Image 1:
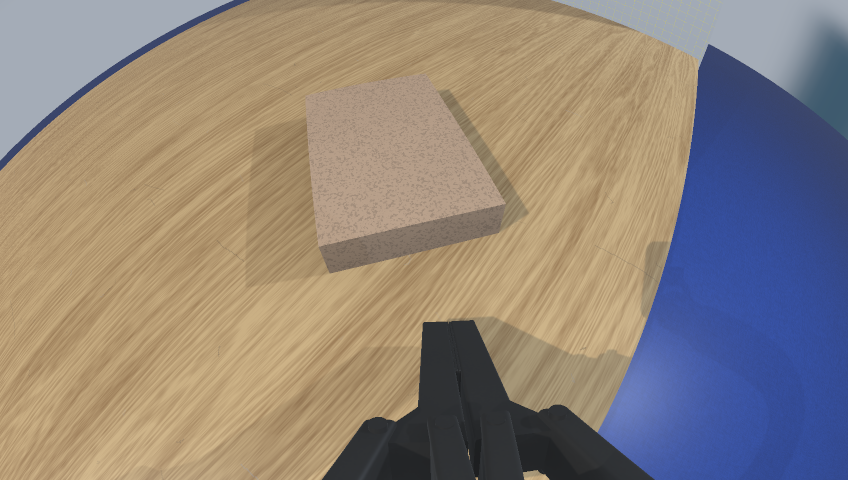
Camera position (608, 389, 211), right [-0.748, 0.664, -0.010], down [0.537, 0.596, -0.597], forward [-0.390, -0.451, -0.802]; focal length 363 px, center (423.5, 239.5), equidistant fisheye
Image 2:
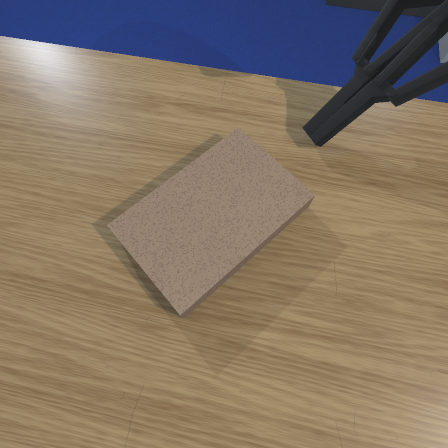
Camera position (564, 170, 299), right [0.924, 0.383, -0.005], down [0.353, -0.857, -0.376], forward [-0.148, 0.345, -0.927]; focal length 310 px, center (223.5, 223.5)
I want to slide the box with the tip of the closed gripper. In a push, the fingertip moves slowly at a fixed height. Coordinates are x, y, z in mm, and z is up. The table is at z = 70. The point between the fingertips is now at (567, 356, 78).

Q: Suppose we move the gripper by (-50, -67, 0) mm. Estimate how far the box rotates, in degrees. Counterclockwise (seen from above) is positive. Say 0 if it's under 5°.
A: 6
